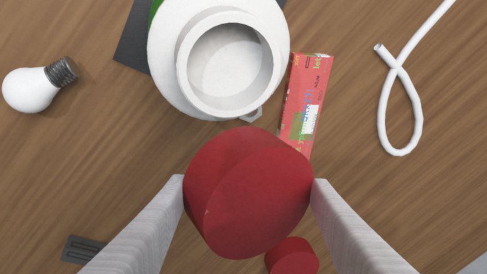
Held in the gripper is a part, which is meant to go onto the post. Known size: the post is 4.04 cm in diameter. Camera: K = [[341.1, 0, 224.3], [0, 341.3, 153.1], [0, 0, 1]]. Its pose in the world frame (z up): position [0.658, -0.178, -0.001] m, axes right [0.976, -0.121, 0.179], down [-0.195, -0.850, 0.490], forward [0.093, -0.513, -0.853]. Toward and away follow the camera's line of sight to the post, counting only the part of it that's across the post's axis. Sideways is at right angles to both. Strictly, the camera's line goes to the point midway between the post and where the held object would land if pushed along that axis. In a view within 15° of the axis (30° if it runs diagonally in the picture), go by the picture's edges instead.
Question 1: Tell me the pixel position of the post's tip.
(230, 69)

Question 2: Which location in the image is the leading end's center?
(235, 180)

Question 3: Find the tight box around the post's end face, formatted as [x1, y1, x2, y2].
[178, 13, 280, 117]

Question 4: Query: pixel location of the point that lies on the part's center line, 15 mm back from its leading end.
(256, 200)

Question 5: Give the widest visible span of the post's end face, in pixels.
106 px

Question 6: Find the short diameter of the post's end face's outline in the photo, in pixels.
99 px

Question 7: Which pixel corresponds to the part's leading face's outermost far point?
(252, 215)

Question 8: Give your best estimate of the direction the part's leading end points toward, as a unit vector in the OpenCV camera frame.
[-0.47, -0.43, 0.77]

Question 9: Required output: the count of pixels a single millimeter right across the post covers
2.7

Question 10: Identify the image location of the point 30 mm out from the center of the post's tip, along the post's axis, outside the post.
(250, 97)

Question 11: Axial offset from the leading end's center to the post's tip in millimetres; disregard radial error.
13.7 mm

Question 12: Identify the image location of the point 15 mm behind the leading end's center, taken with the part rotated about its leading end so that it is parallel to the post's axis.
(244, 203)

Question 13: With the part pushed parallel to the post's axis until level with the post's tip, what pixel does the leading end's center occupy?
(229, 162)

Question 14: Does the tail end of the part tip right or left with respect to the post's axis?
right

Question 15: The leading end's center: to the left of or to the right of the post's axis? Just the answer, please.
left

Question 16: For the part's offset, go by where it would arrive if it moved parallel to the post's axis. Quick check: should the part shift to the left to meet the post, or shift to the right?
It should shift to the right.

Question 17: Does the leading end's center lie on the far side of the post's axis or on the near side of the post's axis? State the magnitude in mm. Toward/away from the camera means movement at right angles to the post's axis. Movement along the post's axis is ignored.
far side, 37.0 mm

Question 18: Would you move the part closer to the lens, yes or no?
Yes

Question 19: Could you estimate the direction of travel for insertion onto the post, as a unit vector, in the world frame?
[0.00, 0.00, -1.00]

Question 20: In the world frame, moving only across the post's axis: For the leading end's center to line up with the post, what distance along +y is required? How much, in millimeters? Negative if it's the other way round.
40.2

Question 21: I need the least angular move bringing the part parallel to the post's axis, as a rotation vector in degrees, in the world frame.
[-1, -18, 0]

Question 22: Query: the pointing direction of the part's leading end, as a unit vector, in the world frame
[-0.30, 0.02, -0.95]
